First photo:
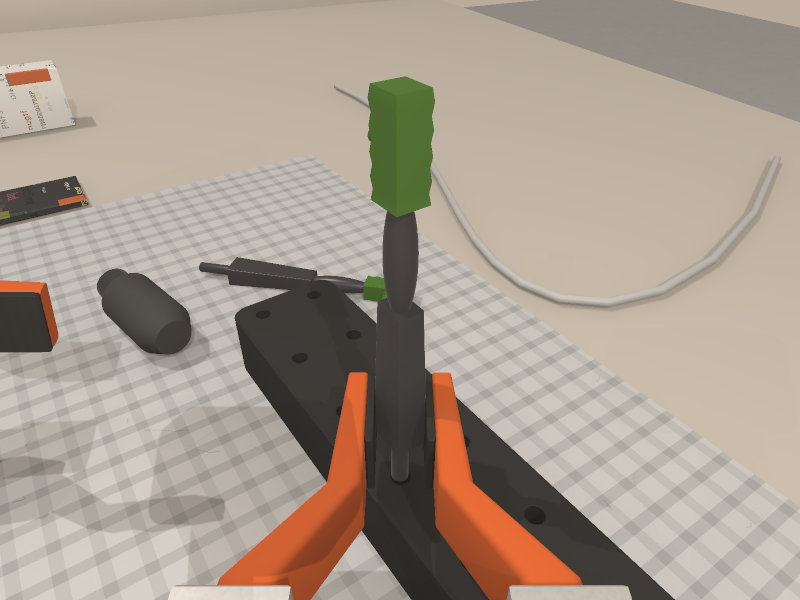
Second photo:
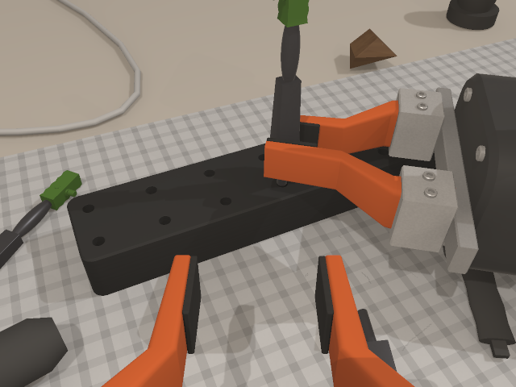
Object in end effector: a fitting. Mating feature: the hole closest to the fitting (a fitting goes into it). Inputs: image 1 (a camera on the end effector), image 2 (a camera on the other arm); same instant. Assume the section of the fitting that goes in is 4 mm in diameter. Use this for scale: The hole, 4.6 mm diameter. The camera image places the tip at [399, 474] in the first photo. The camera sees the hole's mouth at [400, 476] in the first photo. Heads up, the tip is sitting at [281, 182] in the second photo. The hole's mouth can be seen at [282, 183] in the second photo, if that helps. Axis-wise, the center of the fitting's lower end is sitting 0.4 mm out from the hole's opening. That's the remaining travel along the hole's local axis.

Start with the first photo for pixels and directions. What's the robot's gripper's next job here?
It's lined up and straight, so slide it straight in.

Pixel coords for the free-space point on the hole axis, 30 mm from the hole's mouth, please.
[400, 382]

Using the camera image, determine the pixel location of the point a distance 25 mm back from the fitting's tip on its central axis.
[400, 398]

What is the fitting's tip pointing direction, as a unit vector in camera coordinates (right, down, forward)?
[0.00, 0.81, 0.59]

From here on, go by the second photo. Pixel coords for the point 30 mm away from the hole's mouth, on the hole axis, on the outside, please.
[286, 124]

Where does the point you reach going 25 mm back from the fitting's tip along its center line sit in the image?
[284, 134]

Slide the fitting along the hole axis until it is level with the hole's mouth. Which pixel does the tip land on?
[281, 183]

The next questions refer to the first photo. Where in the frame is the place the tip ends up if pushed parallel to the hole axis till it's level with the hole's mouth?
[399, 475]

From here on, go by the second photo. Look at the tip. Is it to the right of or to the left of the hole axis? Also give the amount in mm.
0 mm

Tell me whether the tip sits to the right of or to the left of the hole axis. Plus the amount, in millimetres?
0 mm
